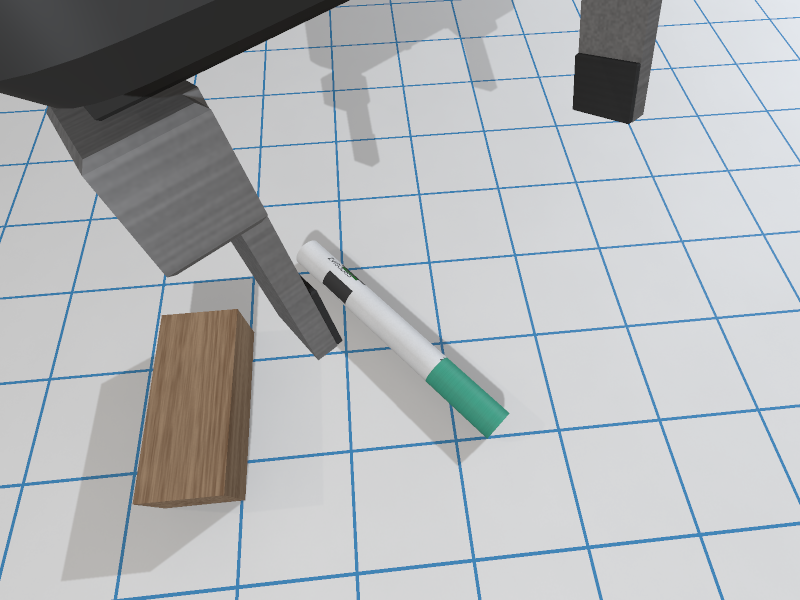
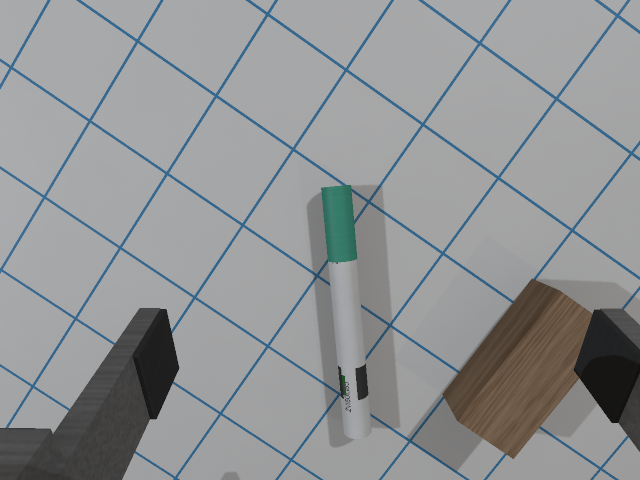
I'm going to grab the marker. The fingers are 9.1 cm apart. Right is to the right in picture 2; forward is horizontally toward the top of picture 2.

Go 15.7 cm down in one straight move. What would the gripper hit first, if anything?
The table
